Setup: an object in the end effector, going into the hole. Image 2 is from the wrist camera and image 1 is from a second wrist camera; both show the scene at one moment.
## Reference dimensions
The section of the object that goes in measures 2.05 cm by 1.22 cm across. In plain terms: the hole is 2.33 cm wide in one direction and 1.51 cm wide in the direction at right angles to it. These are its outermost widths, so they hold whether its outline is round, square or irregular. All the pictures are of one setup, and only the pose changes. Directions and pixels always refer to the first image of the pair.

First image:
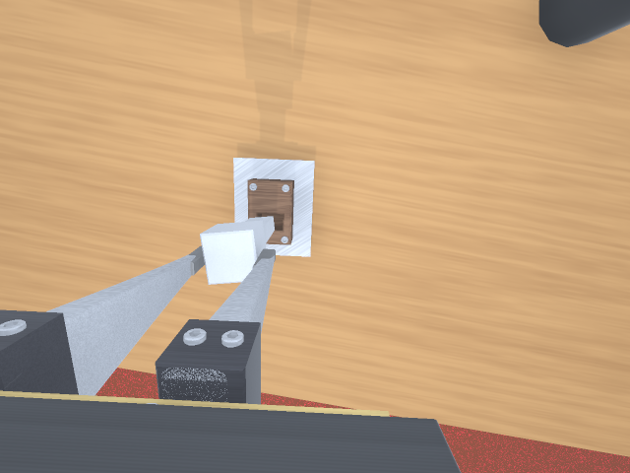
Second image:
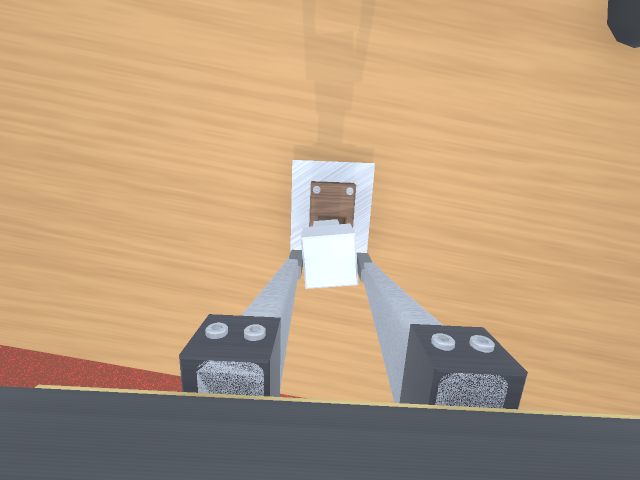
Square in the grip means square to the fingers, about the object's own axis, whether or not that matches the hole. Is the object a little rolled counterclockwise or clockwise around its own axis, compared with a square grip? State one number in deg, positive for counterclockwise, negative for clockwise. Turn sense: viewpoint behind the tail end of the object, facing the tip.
+7
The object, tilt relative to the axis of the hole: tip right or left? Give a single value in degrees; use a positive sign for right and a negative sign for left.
0

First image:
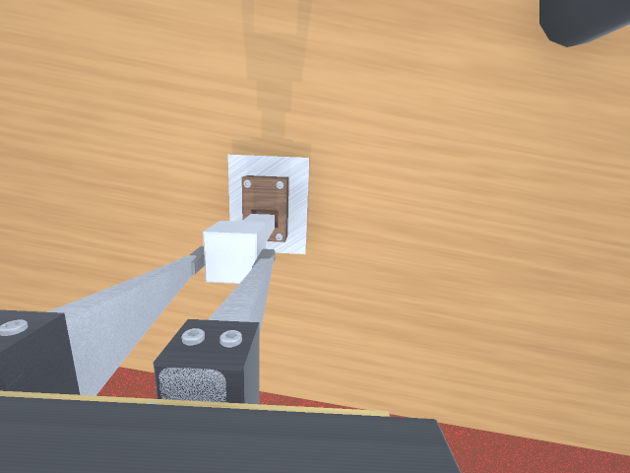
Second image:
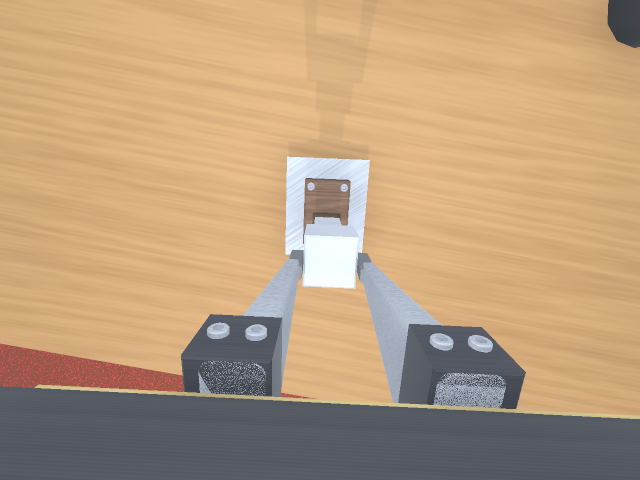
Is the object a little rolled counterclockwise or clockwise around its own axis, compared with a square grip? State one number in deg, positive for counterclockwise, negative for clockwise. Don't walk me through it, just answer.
0
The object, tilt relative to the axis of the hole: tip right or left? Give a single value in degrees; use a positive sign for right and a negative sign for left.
0

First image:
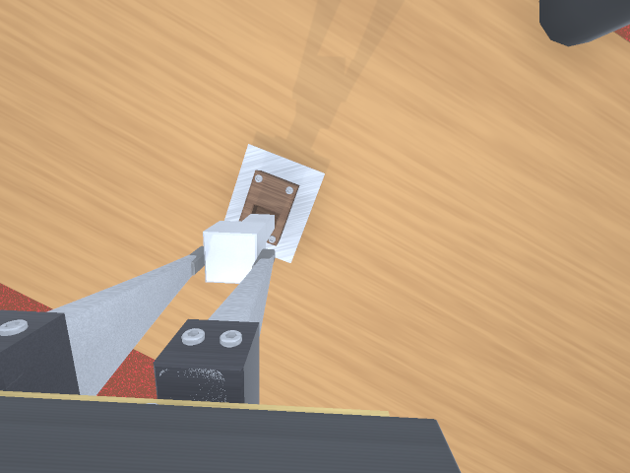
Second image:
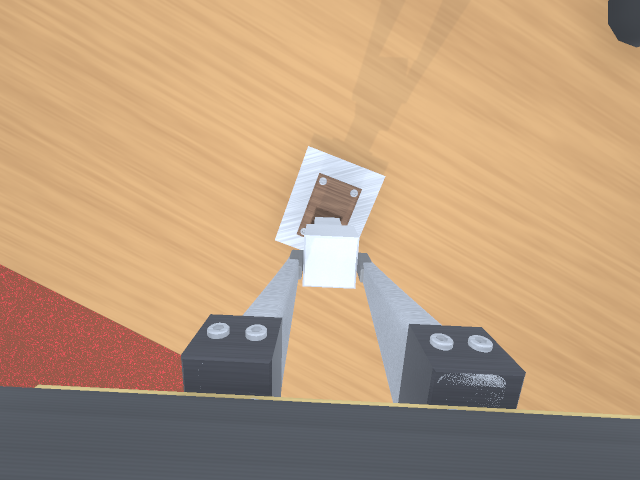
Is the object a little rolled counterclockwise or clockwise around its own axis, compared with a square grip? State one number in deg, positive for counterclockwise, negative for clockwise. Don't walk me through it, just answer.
0
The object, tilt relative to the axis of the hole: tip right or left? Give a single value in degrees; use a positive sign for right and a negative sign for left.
-1

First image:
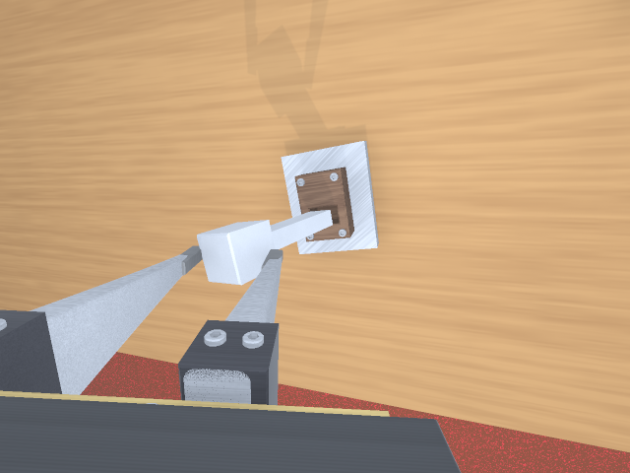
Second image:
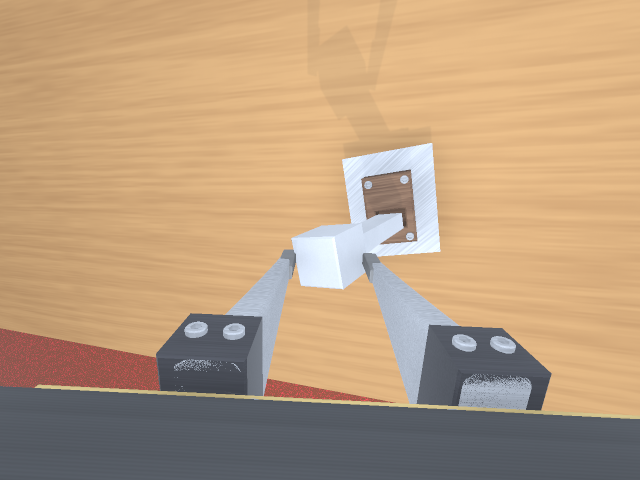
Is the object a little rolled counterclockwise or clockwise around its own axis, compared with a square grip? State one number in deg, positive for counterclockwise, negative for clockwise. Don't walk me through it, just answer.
+15
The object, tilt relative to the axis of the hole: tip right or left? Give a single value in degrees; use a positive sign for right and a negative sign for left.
+19
